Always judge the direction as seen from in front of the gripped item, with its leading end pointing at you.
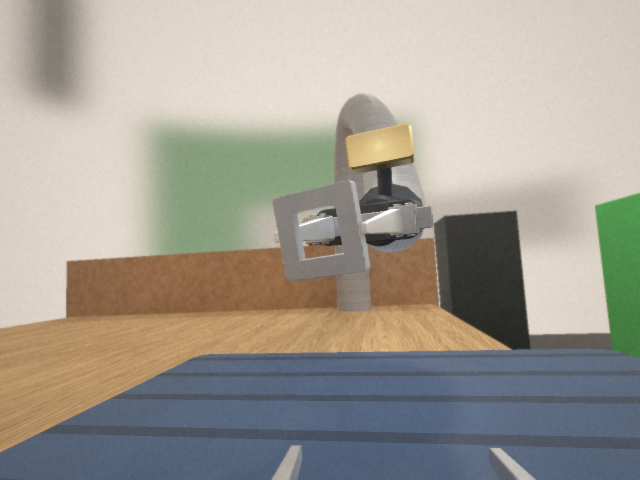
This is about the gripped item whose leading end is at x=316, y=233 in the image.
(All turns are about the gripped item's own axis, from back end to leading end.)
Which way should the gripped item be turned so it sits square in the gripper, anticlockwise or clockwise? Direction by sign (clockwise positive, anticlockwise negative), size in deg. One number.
4
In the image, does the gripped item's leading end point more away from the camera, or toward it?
toward
